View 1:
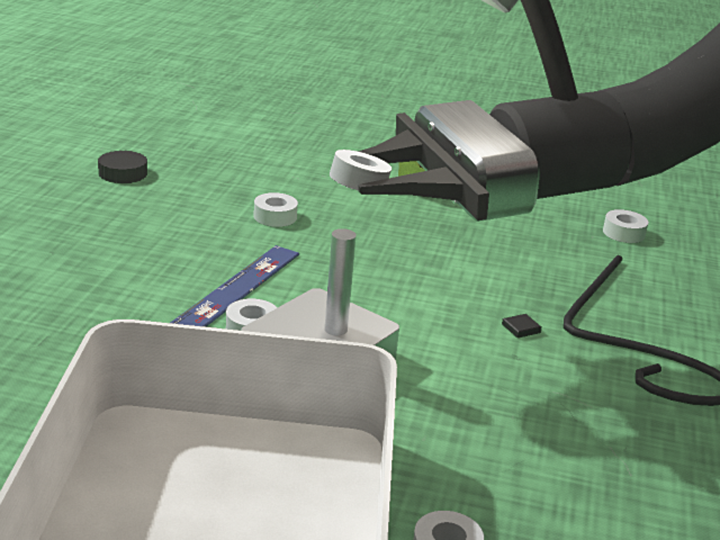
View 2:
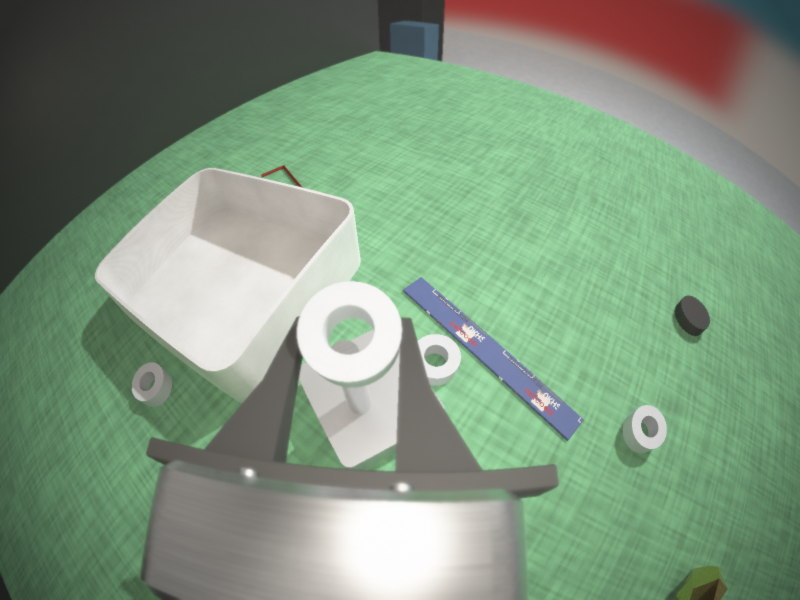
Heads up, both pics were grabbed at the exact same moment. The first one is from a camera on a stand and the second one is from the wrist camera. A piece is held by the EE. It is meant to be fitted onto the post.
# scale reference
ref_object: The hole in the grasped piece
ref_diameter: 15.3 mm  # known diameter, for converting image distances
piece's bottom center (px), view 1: (357, 182)
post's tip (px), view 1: (344, 234)
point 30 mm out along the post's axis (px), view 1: (348, 182)
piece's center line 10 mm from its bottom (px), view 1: (362, 164)
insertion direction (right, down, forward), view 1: [-0.08, 0.88, 0.48]
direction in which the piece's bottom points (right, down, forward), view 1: [-0.28, 0.90, 0.34]
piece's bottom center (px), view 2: (352, 340)
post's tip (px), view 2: (343, 354)
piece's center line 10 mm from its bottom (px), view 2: (349, 331)
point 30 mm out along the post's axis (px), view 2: (330, 312)
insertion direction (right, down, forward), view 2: [0.01, 0.59, 0.81]
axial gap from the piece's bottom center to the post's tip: 25.8 mm
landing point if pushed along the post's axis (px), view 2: (361, 373)
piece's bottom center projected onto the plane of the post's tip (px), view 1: (353, 226)
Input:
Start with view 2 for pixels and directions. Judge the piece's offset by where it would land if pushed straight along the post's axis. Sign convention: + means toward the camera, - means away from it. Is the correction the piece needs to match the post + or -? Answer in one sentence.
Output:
The correction is -.
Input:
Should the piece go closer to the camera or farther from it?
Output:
Farther
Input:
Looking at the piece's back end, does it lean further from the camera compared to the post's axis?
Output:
no
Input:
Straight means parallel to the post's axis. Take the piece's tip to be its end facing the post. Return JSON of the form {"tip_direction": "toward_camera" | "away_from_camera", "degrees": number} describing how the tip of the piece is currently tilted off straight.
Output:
{"tip_direction": "away_from_camera", "degrees": 13}
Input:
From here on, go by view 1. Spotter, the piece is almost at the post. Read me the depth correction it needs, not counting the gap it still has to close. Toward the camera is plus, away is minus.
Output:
+10.2 mm
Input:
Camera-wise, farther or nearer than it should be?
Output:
Farther
